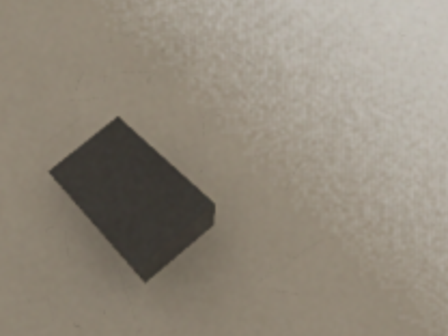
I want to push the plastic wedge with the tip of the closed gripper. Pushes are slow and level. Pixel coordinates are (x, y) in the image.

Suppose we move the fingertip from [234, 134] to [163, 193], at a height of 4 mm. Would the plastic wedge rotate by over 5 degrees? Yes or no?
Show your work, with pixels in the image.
In the image, it goes mostly left.
The center of mass is at [142, 206]. Projected to the push's height, it's at [143, 210].
The push's line passes through the center of mass.
Pushing left, through the center of mass, slides it with almost no turn.
Answer: No
